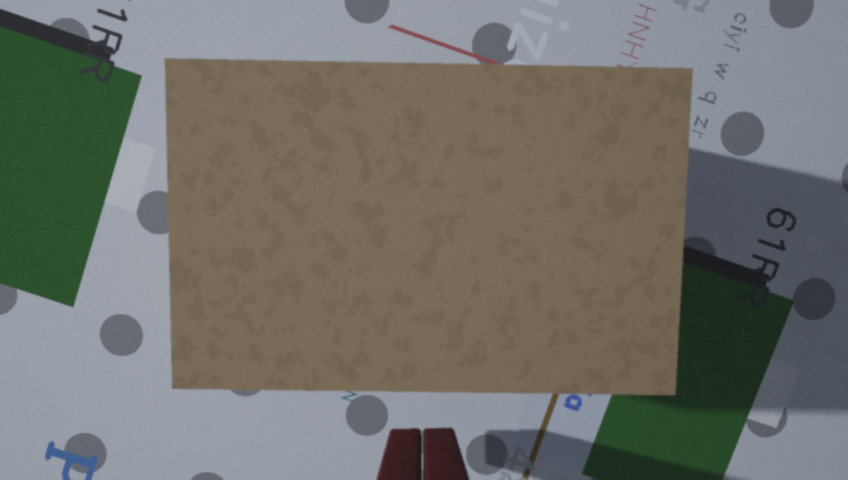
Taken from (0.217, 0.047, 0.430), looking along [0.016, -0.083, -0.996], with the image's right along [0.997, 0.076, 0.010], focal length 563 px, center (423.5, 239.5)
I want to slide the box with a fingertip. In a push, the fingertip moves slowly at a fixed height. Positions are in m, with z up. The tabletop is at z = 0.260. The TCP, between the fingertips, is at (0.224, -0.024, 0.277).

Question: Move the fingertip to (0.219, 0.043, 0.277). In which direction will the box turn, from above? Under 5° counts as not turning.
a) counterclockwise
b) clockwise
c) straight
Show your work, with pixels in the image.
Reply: The push goes from (422, 447) to (423, 205).
In the image, it goes mostly up.
The center of mass is at (424, 221).
The push's line passes through the center of mass.
Pushing up, through the center of mass, slides it with almost no turn.
Answer: c
